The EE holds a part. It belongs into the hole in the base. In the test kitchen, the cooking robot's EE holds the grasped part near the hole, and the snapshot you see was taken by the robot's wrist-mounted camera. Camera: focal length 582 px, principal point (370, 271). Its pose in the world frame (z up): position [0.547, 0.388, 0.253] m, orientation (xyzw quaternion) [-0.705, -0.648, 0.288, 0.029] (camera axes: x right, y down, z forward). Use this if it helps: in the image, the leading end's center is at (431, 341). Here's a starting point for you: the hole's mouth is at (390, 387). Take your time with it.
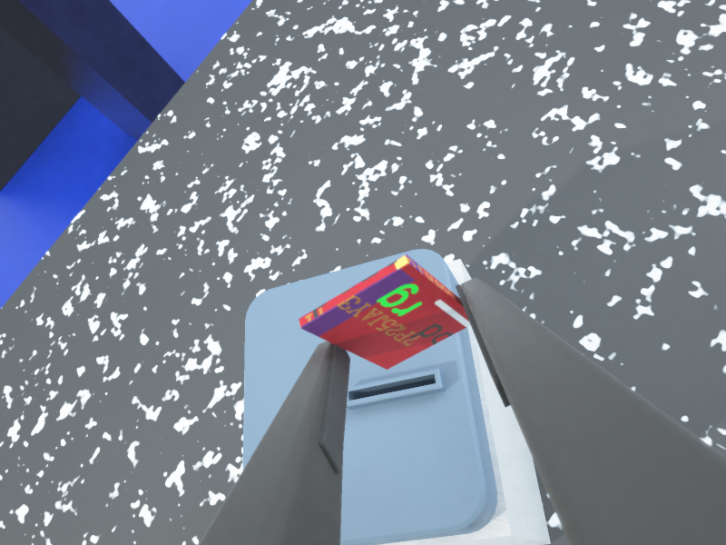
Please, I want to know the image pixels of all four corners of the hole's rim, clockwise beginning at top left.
(348, 391), (434, 373), (435, 383), (348, 400)
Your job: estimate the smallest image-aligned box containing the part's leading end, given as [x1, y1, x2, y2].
[384, 312, 480, 369]
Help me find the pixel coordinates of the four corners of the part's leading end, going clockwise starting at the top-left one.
(384, 361), (476, 312), (480, 320), (387, 369)
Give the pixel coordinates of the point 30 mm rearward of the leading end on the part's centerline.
(357, 295)
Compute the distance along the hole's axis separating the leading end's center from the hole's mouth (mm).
25.1 mm
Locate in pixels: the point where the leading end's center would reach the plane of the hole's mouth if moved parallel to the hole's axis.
(458, 372)
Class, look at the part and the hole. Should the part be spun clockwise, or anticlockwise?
clockwise
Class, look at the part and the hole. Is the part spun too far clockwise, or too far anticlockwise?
anticlockwise
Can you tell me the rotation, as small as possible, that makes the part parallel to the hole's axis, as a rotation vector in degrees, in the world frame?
[-10, -1, 0]
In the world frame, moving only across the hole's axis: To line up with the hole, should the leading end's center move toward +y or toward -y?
-y
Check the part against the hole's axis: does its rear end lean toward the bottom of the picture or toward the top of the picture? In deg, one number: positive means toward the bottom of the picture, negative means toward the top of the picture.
+1
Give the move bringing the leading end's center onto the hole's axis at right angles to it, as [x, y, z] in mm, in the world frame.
[2.1, -18.5, 0.0]
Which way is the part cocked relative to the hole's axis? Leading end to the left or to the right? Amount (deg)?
right, 10°
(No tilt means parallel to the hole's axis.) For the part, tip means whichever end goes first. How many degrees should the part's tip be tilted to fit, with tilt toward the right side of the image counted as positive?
-10°
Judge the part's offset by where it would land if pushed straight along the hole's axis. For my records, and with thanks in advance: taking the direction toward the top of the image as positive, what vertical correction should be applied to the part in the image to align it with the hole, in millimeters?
-2.0 mm
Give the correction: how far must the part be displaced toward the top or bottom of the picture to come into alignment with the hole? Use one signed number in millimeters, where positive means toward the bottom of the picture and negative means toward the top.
+2.0 mm
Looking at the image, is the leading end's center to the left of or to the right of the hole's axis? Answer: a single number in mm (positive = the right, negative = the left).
+18.5
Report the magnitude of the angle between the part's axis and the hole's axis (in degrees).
10°
